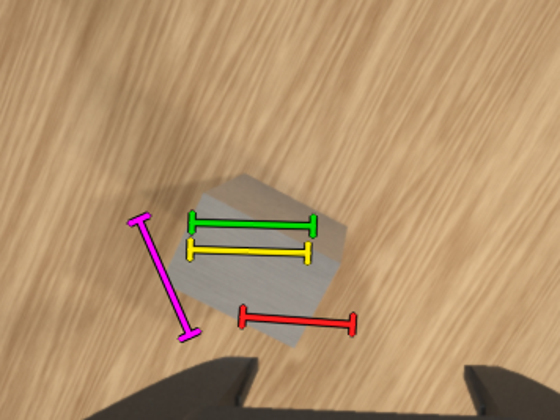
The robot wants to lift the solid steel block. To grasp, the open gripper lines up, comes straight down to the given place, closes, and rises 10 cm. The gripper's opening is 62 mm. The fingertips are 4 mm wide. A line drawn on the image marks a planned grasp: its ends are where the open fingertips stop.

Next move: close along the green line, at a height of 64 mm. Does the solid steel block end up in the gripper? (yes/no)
no
